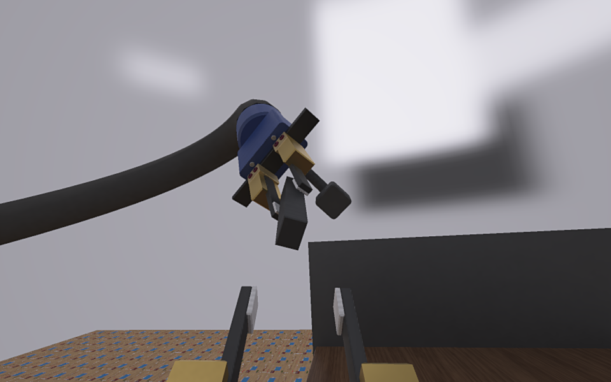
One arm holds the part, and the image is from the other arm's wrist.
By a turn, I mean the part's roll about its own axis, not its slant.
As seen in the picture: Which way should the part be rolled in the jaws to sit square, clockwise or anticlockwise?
clockwise

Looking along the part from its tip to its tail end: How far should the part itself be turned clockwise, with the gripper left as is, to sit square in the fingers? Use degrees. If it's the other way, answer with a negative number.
23
